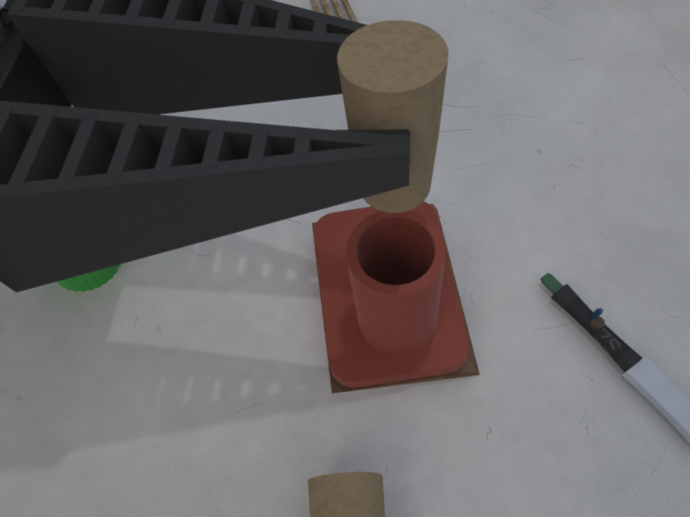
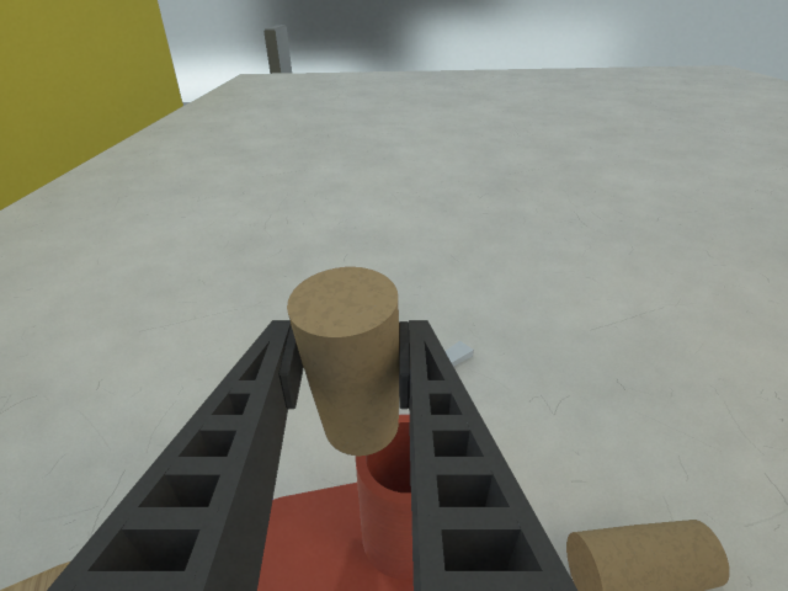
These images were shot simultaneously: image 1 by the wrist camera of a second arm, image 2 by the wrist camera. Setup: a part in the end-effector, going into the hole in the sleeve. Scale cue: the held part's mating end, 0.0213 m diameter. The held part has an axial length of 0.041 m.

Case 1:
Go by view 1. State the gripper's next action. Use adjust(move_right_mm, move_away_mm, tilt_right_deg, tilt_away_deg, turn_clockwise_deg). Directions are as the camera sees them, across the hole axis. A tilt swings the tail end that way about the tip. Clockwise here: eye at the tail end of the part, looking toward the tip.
adjust(-0.3, -11.5, 0, -3, 0)
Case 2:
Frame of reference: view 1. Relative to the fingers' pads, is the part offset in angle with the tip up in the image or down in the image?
down
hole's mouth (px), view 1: (395, 249)
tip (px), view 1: (394, 184)
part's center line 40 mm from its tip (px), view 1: (392, 59)
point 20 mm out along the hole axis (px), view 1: (394, 209)
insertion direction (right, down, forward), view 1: [0.09, 0.49, 0.87]
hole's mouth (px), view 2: (405, 455)
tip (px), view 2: (361, 423)
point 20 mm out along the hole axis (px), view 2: (406, 409)
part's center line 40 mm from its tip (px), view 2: (343, 303)
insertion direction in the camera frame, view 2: [0.00, 0.78, 0.63]
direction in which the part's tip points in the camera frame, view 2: [0.05, 0.78, 0.62]
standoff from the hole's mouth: 15 mm
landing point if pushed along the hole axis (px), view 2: (363, 456)
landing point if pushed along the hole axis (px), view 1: (395, 215)
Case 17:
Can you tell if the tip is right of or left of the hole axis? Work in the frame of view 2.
left
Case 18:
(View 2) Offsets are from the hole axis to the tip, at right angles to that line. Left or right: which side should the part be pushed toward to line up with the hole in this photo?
right
